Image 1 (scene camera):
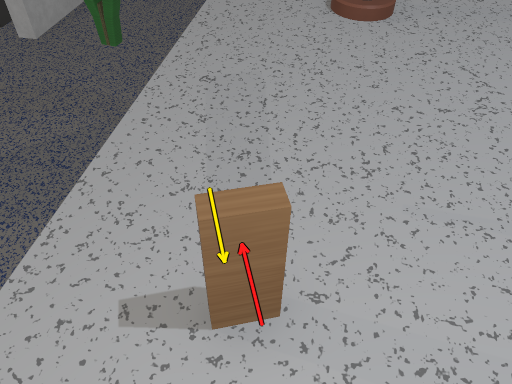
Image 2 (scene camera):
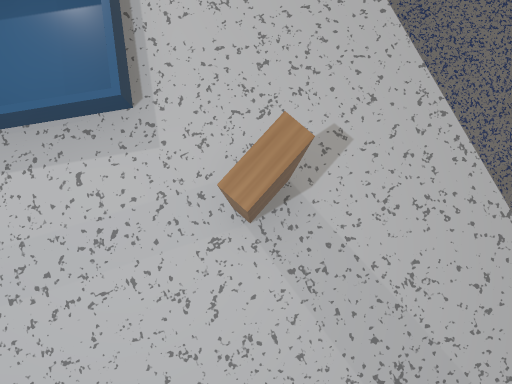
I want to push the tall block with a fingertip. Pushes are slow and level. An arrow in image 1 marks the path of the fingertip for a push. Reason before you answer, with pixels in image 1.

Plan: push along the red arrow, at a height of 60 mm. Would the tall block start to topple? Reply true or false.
Center of mass: (243, 264)
Path: (261, 324) to (242, 244)
The push is 60 mm up, and the edge of the base is 8 mm past the center of mass.
Tipping takes table friction over about 0.1, and most tables have more.
Answer: true
